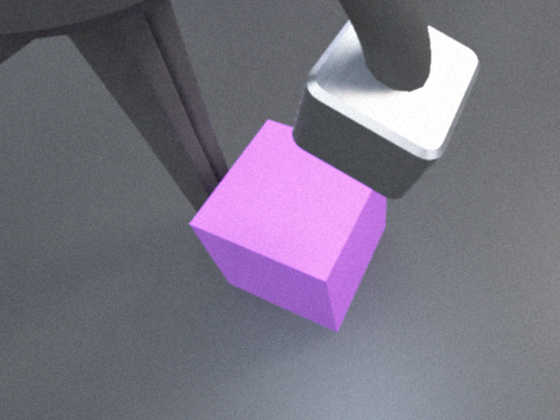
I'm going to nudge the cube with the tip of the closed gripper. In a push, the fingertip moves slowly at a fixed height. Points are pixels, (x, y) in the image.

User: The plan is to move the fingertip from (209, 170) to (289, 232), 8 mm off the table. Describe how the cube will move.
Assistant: It slides along with almost no turn.
